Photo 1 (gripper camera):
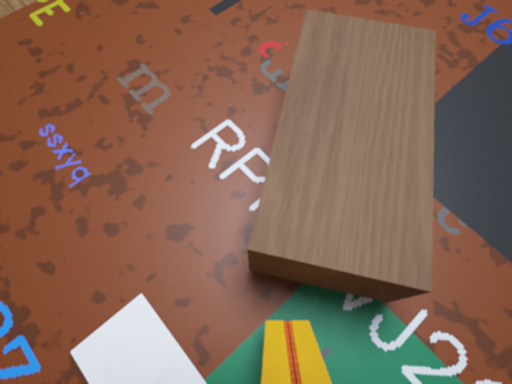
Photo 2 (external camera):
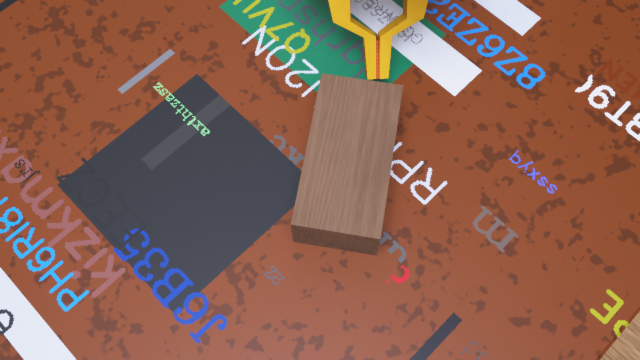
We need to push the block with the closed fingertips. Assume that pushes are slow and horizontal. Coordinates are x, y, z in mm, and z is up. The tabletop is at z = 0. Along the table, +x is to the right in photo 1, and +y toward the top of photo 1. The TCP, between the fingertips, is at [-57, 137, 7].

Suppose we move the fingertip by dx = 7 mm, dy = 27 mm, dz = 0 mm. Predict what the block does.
It slides along with almost no turn.
